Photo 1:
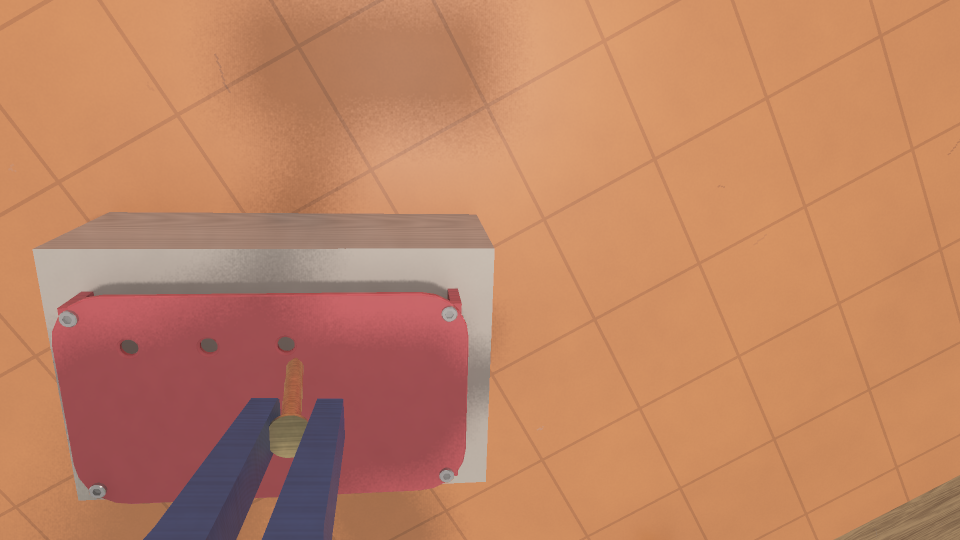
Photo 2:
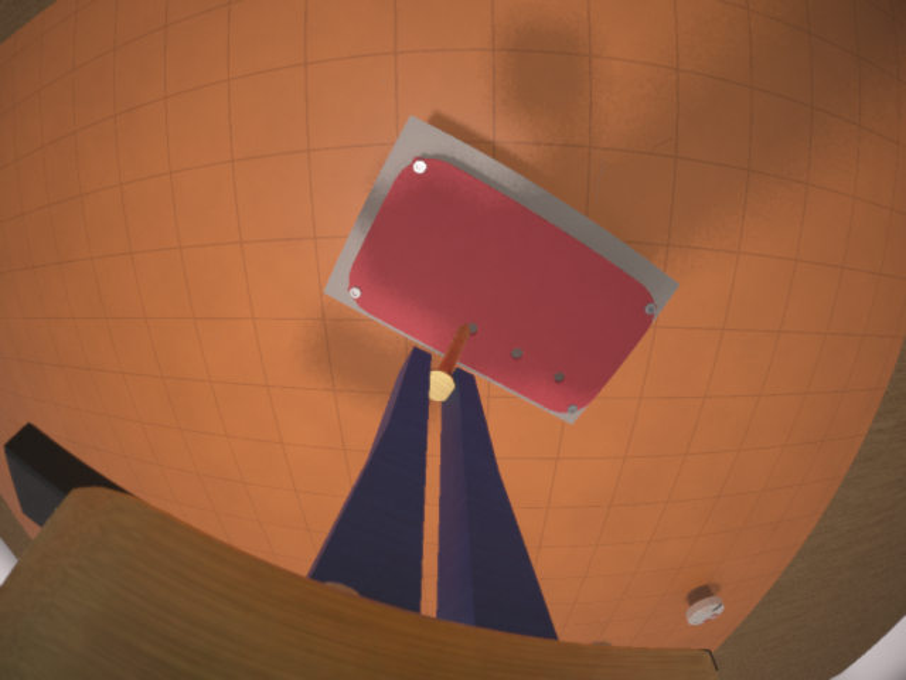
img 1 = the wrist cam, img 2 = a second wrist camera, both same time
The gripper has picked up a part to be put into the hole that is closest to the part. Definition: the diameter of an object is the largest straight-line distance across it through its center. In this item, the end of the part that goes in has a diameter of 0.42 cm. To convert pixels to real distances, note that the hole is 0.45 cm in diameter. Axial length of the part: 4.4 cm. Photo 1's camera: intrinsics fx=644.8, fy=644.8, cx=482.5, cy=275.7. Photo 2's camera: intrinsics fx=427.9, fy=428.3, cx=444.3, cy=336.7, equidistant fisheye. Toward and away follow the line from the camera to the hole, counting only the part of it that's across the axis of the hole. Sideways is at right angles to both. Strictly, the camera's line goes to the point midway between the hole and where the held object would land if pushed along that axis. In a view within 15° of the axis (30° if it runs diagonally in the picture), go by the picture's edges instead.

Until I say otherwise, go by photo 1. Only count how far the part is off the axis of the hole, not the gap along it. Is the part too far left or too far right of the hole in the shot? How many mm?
Right, 4 mm

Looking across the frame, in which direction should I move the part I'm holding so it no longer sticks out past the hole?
To the left.

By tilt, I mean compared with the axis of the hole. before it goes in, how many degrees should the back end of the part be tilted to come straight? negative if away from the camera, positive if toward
-6°

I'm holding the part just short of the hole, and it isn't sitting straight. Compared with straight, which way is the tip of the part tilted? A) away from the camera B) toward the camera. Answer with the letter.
A

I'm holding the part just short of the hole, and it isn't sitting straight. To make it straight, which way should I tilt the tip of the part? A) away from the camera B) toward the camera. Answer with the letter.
B

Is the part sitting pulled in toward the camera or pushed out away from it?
Pushed out away from the camera, 1 mm.

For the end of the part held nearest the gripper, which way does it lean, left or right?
right

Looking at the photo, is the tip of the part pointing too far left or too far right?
It's pointing too far left.
